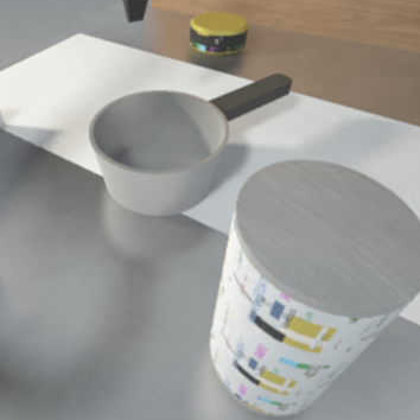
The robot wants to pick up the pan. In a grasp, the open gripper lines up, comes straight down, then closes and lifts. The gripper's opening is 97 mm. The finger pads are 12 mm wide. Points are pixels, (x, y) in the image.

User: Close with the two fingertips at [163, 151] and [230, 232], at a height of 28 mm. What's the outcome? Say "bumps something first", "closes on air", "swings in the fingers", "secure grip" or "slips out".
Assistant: secure grip
